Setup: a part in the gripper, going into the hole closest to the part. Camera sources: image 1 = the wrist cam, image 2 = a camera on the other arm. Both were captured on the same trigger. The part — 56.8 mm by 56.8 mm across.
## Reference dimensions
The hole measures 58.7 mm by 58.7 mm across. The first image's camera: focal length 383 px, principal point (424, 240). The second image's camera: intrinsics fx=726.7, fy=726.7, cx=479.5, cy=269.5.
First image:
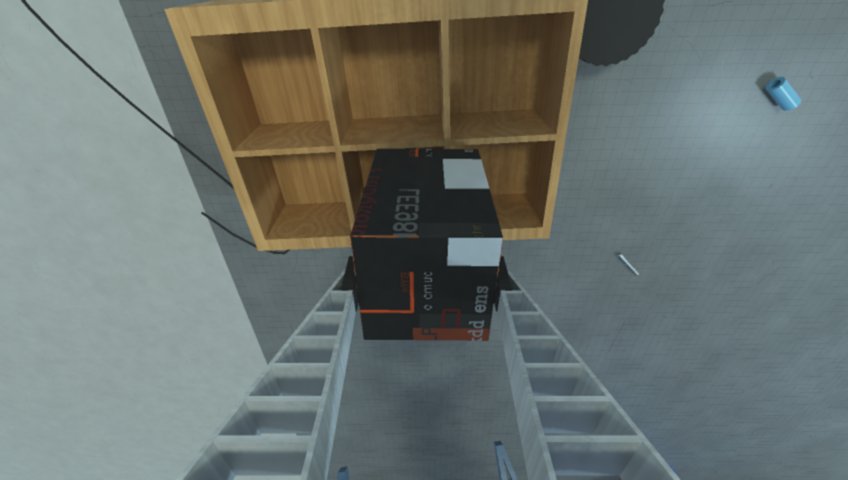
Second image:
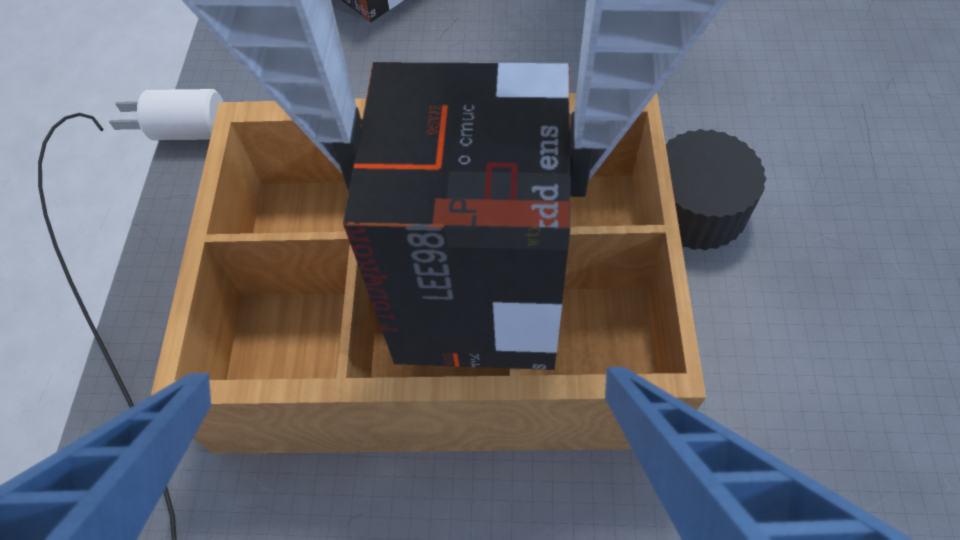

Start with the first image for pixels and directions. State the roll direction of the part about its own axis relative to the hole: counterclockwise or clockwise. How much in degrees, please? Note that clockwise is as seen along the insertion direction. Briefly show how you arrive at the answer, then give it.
Across its tip, its midline runs from (380, 193) to (474, 193)
Matched to the hole, that would run from (380, 195) to (474, 191)
So it's rolled about 3° clockwise
Answer: 3° clockwise

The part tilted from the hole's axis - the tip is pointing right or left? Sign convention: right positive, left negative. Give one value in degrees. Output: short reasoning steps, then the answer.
Tip at (427, 193)
50 mm back along its center line: (426, 240)
If it were straight, that would be at (427, 242)
The difference has a component of 1.0 px left
At about 2.01 px/mm, that's 1.0 / 2.01 = 0.5 mm
Its tail end leans asin(0.5 / 50) = 1° that way, so its tip points right
Answer: 1

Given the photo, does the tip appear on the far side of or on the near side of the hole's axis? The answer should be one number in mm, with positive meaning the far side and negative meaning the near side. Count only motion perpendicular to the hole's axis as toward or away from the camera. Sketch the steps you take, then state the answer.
The first image: tip at (427, 193), hole at (397, 194)
The second image: tip at (478, 296), hole at (430, 303)
Let g be the gap along the axis, d the offset away from the first image's camera, and s the offset to the right in the first image
s ≈ 17.9 mm
In the first image it looks -2.7 mm out along the axis: 0.49 g + 0.87 d - 0.07 s = -2.7
In the second image it looks -1.4 mm out along the axis: 0.46 g - 0.83 d - 0.3 s = -1.4
Solving: g = 2.8 mm, d = -3.2 mm
Answer: -3.2

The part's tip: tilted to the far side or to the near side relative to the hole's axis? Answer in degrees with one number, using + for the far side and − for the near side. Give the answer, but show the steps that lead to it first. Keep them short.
If it were straight, the part would be seen about 29° from end-on
It's seen about 28° from end-on
Its tail end leans 29 - 28 = 1° to the near side, so its tip points to the far side
Answer: 1

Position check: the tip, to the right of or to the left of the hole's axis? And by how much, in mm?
17.9 mm right

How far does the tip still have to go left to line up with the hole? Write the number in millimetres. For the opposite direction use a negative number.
17.9
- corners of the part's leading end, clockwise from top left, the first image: (377, 148), (478, 148), (471, 233), (383, 232)
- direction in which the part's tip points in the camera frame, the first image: [0.01, -0.57, 0.82]
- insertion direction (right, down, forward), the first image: [0.00, -0.58, 0.81]
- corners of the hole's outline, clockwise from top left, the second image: (359, 238), (507, 235), (510, 375), (345, 378)
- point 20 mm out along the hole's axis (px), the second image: (425, 277)
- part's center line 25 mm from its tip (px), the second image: (475, 261)
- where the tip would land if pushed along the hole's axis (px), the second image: (478, 300)
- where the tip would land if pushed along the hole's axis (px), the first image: (427, 191)

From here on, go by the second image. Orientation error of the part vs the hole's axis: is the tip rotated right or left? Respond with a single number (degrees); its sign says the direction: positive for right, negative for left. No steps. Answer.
0
